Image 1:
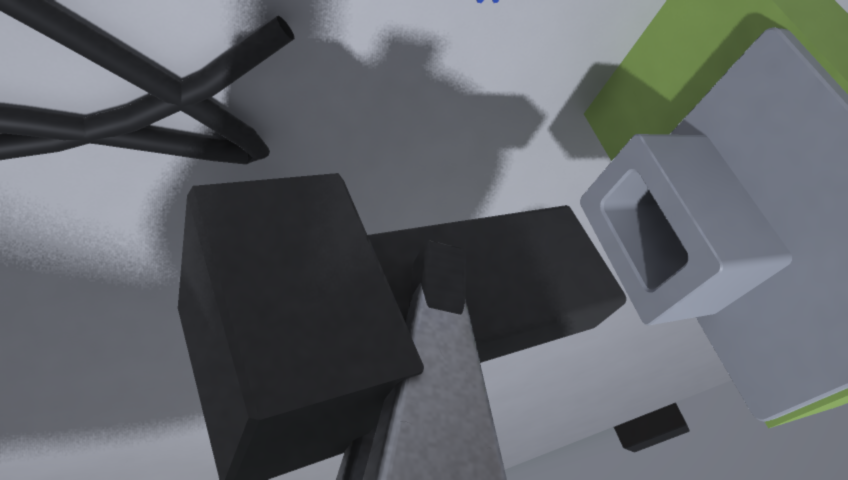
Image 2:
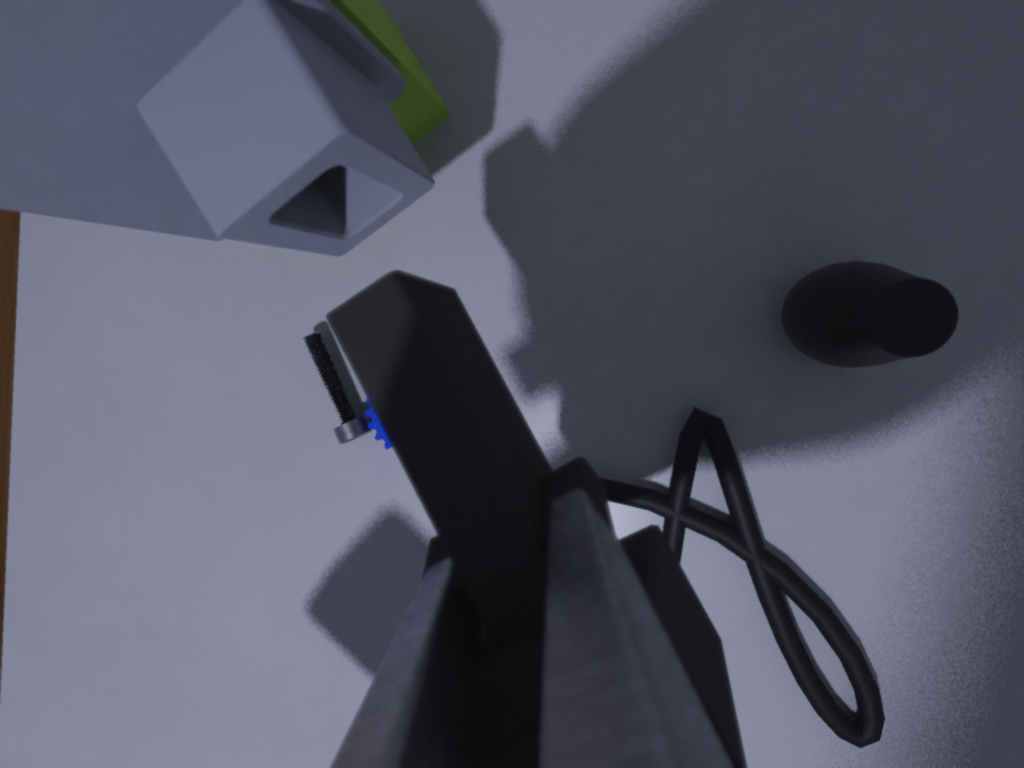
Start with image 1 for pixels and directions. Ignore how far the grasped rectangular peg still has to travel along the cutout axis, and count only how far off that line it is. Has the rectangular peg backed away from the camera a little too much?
No

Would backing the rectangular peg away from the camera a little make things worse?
No

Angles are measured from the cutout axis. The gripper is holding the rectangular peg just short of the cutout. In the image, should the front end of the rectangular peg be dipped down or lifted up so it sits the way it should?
down

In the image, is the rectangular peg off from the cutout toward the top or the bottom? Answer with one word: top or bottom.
bottom

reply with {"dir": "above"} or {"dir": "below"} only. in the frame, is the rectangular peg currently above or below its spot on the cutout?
{"dir": "below"}

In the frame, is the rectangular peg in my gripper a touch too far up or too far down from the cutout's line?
down

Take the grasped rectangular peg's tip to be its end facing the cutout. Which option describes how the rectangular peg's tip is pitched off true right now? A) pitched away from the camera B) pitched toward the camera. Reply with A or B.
A
